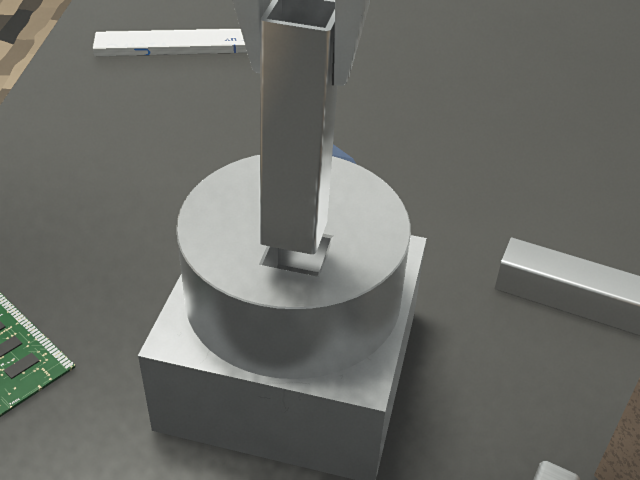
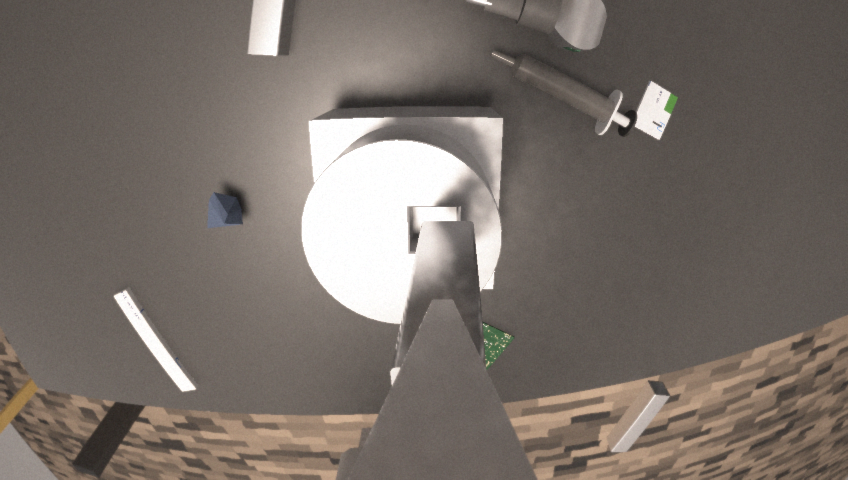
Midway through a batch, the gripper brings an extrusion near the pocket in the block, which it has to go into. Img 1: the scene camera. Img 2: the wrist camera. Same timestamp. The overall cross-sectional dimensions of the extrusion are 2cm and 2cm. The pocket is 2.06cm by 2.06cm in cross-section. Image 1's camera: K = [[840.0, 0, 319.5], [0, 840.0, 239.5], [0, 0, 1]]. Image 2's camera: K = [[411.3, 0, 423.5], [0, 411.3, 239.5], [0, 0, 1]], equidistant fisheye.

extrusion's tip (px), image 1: [293, 231]
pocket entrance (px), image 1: [297, 249]
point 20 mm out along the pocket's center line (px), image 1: [297, 208]
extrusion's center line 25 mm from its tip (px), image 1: [296, 173]
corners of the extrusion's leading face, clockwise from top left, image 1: [273, 208], [328, 219], [315, 255], [258, 244]
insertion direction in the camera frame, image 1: [-0.03, 0.73, 0.68]
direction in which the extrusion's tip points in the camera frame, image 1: [-0.05, 0.75, 0.66]
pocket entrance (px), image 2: [433, 230]
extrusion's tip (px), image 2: [447, 244]
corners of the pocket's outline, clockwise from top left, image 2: [408, 207], [458, 207], [457, 252], [410, 252]
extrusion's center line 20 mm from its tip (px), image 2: [446, 268]
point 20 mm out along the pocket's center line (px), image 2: [433, 251]
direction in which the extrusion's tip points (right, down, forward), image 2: [0.07, -0.41, 0.91]
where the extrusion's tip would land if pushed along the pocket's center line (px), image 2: [447, 230]
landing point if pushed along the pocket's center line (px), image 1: [293, 260]
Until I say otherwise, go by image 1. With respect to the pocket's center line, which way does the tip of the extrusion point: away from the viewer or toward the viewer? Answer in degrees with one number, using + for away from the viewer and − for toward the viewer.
-2
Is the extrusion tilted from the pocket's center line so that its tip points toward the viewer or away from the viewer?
toward
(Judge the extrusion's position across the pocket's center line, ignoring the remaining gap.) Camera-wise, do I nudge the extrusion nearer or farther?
farther
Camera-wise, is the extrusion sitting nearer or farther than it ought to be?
nearer
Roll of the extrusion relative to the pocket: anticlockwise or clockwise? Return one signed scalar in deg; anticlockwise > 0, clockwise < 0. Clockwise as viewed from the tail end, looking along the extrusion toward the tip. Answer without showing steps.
1
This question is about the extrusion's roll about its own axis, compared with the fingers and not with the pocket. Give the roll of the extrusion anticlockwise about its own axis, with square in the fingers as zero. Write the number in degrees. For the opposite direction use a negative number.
0
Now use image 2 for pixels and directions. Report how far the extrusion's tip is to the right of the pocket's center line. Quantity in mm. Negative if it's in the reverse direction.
5.7
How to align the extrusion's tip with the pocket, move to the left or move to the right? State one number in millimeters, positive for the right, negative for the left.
-5.7
